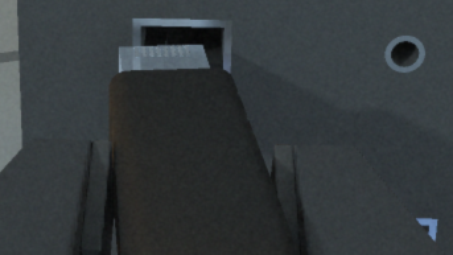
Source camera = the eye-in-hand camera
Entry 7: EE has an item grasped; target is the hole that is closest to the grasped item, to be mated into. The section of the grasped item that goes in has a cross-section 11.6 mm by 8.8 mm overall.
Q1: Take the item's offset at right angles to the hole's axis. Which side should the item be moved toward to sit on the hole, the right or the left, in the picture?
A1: right

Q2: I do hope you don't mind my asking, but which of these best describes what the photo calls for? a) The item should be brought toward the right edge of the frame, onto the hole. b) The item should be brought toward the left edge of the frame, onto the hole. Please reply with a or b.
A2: a

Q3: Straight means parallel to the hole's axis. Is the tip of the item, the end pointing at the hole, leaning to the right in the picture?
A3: No

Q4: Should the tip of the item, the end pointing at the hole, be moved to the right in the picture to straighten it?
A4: Yes

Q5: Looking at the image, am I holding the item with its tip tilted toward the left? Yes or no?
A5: Yes

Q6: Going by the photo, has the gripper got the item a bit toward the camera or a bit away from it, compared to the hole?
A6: A bit away from the camera, 1.3 mm.

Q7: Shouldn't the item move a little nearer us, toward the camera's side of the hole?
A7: Yes

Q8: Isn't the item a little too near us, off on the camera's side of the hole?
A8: No
